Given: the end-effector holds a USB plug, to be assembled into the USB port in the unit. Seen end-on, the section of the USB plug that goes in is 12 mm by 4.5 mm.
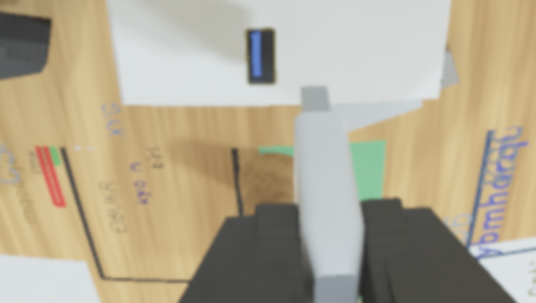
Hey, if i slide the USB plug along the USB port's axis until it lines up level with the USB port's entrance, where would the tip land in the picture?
(308, 63)
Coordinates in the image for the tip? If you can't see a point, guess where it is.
(313, 113)
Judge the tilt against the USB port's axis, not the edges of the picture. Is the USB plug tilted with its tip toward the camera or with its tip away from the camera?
It's tilted 3° with its tip away from the camera.
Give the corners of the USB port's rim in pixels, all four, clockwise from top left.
(246, 29), (273, 29), (274, 83), (248, 84)
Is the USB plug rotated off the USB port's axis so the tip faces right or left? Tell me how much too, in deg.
0 deg
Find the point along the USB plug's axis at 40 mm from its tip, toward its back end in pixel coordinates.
(334, 294)
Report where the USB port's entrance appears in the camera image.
(261, 57)
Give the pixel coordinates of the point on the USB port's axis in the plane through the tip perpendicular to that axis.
(261, 108)
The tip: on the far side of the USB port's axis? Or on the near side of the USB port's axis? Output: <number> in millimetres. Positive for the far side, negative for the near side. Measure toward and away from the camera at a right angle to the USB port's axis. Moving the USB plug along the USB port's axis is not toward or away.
+1.9
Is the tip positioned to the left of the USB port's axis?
no
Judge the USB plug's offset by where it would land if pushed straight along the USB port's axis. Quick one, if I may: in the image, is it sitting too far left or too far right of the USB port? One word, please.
right
